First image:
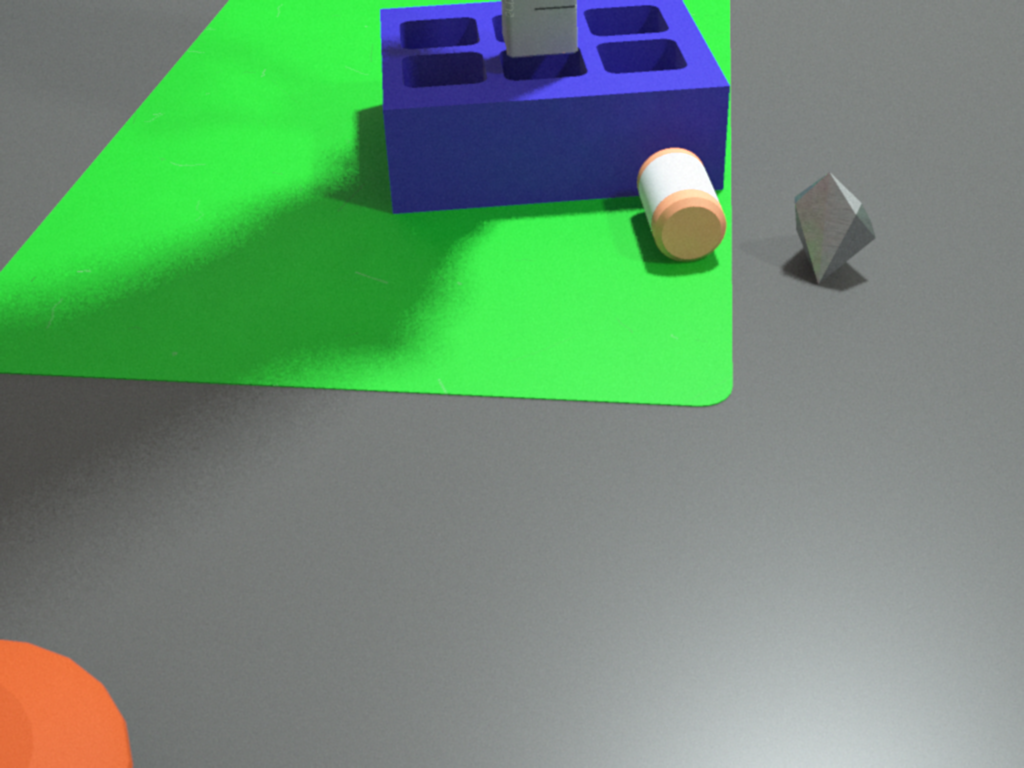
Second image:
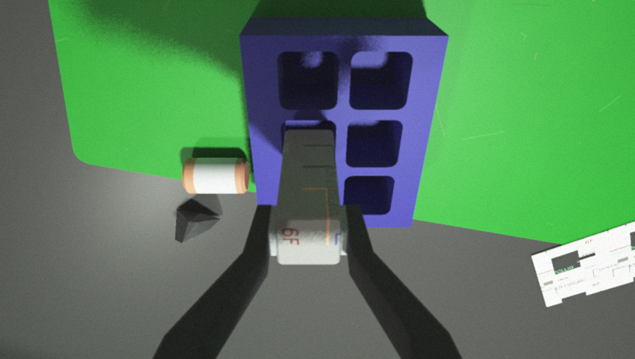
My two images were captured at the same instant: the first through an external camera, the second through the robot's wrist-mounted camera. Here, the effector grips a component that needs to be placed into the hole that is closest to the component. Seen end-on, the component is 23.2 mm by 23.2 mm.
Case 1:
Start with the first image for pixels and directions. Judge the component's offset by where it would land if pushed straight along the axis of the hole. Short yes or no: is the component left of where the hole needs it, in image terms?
Yes
